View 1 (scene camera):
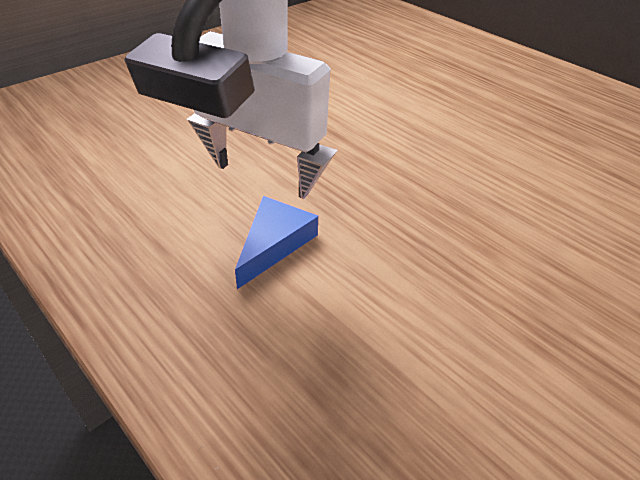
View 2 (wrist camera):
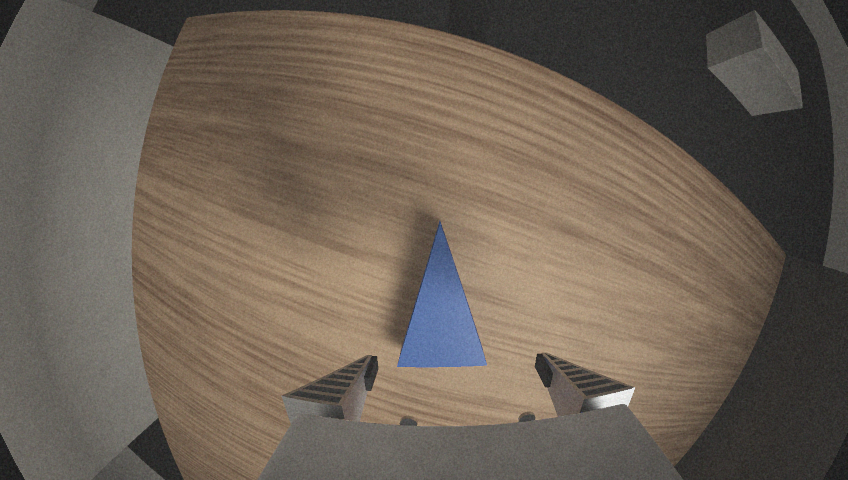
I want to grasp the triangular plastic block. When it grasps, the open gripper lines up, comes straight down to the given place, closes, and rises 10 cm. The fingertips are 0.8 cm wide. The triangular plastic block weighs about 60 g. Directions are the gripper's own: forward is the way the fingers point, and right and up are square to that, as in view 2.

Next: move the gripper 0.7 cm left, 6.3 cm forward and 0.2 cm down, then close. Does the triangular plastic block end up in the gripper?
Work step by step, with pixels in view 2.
Open fingertips: (386, 311) and (495, 311)
Their height above the table: 1.0 cm
Way in: clear.
The fingers overlap it by 1.5 cm from their tips.
Width at the pads: 3.9 cm
Once gripped, the pads press on it about 20° from head-on.
Weight: about 60 g
Center of mass: (441, 317), 0.2 cm horizontally from the middle of where it's gripped
The pads can hold that.
Answer: Yes
